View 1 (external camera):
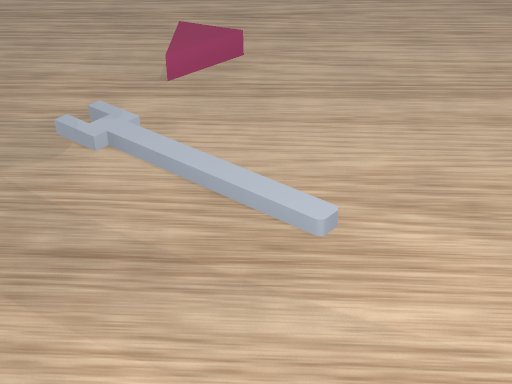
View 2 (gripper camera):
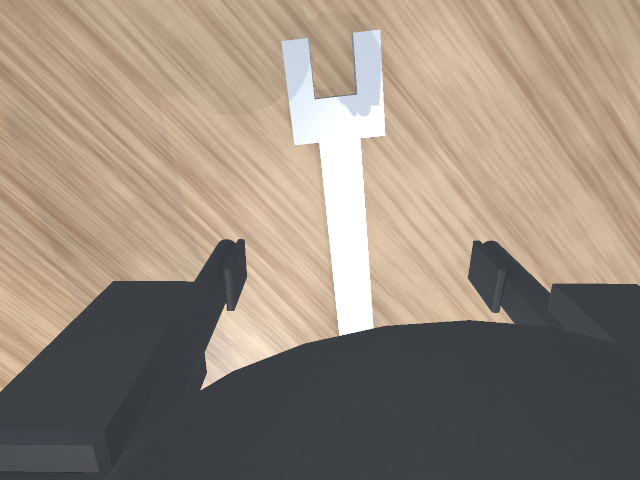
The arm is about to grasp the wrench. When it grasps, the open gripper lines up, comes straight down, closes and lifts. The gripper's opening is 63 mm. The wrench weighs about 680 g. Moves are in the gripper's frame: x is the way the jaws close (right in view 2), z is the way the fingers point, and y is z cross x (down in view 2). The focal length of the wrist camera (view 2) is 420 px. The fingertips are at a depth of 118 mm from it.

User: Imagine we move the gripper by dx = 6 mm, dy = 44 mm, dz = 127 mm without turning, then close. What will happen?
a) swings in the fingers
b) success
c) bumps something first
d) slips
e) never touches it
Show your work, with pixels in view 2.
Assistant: Open fingertips: [296, 239] and [401, 240]
Their height above the table: 6 mm
Way in: clear.
The fingers overlap it by 7 mm from their tips.
Width at the pads: 22 mm
Once gripped, the pads press on it about 5° from head-on.
Weight: about 680 g
Center of mass: [349, 254], 9 mm horizontally from the middle of where it's gripped
The pads can hold that.
Answer: b

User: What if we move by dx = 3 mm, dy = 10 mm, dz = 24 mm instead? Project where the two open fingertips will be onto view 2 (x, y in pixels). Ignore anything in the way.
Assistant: [269, 254] and [452, 255]

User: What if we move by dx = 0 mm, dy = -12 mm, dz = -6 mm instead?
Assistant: [239, 225] and [484, 226]

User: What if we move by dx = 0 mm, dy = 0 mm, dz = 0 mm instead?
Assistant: [247, 258] and [470, 259]

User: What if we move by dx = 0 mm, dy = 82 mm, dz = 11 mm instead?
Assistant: [264, 443] and [431, 444]

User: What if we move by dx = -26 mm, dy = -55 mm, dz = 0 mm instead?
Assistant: [122, 42] and [391, 43]

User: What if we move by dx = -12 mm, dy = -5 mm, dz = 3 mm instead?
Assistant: [204, 237] and [426, 238]

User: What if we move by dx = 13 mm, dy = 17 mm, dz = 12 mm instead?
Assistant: [295, 291] and [490, 293]

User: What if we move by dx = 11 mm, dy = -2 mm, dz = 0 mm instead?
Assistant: [286, 251] and [511, 252]
